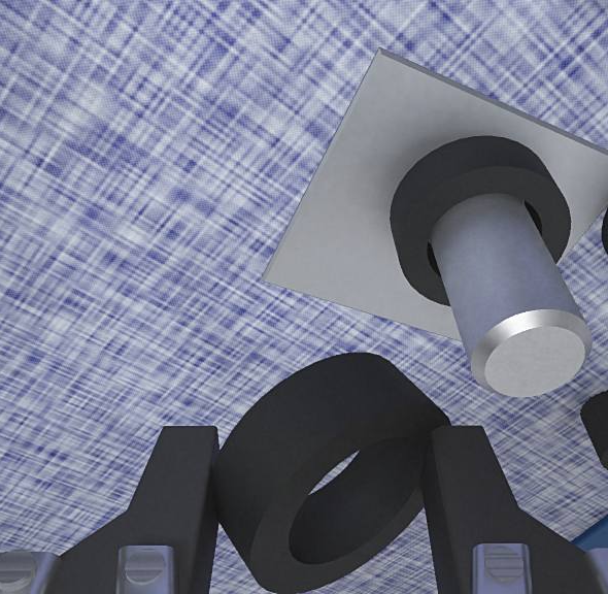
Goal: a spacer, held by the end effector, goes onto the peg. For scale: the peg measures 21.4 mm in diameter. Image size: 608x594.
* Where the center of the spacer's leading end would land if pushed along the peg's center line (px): (307, 389)
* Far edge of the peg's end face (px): (537, 395)
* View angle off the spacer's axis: 57°
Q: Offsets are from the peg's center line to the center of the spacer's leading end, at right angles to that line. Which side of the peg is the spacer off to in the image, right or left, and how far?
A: Left, 38.8 mm
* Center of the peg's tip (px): (534, 363)
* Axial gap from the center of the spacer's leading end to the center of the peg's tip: 11.9 mm
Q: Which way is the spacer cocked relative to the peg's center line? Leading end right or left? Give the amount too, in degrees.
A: Left, 29°
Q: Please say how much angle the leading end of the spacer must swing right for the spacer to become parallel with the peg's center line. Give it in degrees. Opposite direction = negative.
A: 29
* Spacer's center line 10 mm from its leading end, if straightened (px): (316, 500)
